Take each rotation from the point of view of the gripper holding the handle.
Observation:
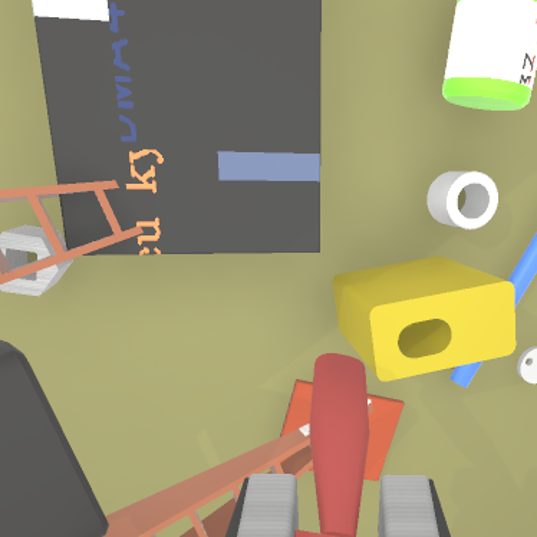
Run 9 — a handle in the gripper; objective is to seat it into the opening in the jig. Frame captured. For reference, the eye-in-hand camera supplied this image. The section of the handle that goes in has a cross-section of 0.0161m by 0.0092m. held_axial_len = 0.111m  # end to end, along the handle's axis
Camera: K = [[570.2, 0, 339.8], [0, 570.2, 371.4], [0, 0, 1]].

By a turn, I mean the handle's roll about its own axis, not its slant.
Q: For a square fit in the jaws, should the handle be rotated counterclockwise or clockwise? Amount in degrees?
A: counterclockwise, 12°

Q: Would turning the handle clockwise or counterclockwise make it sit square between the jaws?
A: counterclockwise
